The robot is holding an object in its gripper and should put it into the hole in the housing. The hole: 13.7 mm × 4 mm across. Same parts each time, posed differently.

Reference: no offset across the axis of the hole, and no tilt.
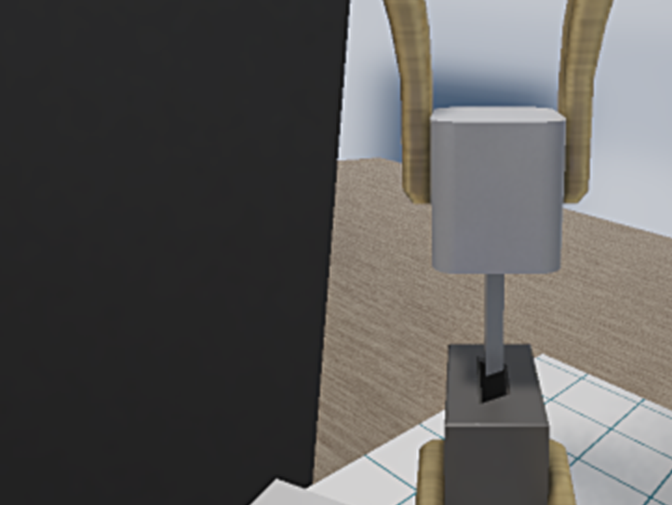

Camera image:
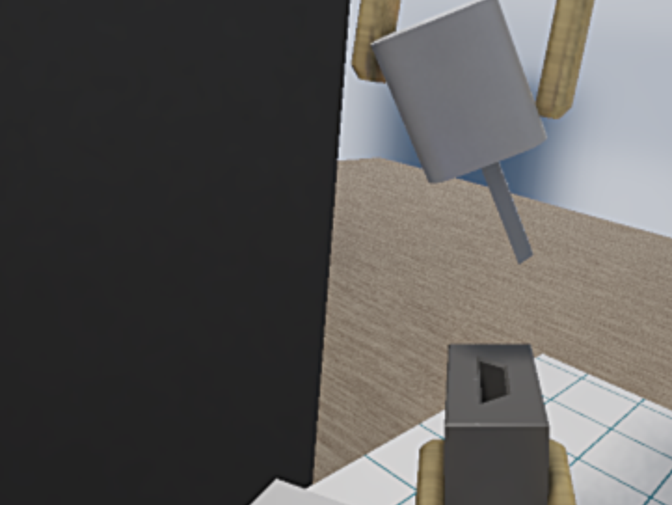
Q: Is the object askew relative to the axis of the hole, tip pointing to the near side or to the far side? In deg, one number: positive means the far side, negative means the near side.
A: 6
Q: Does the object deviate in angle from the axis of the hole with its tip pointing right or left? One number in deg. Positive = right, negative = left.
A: 21
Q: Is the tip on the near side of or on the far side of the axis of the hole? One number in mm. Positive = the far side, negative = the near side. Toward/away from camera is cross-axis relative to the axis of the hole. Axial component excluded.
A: 6.4
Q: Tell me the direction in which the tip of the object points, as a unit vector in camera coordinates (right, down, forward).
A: [0.36, 0.89, 0.28]

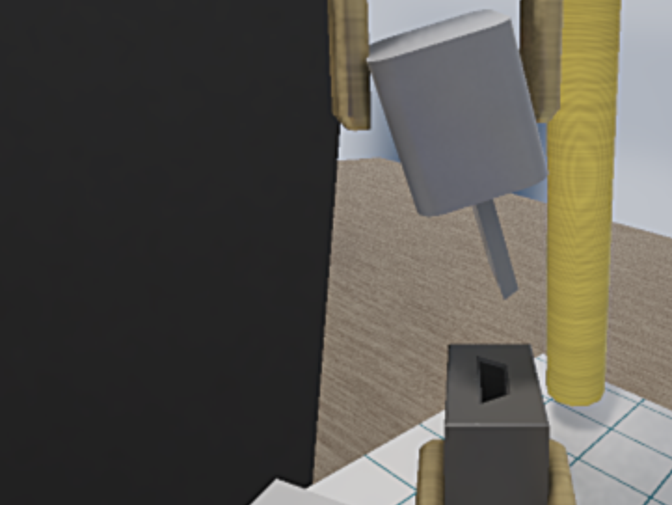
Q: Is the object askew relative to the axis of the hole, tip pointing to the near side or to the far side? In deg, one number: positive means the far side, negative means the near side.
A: 10
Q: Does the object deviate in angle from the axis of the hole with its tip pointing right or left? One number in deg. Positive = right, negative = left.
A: 15
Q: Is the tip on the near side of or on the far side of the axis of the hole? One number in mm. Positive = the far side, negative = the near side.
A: -0.2
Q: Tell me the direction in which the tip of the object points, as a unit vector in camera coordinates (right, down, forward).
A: [0.27, 0.89, 0.36]

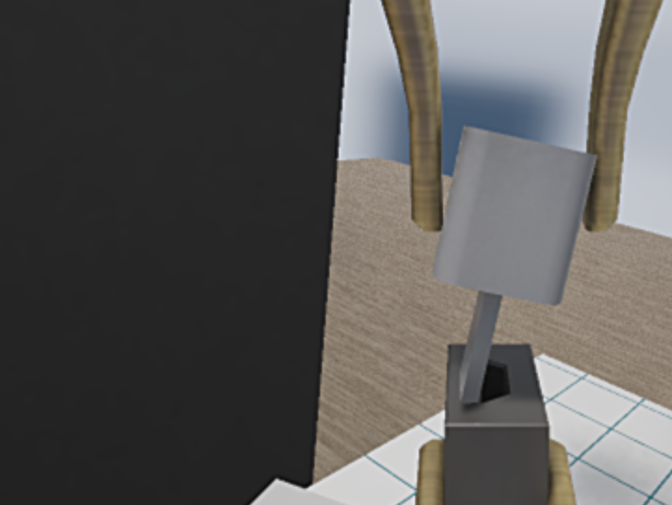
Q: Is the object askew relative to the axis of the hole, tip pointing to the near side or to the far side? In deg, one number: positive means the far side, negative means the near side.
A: -8
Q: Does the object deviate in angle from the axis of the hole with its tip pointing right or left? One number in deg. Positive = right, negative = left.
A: -12
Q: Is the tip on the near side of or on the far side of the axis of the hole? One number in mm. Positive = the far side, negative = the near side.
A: -5.3
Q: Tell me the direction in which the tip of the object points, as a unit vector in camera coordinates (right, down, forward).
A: [-0.22, 0.97, 0.09]
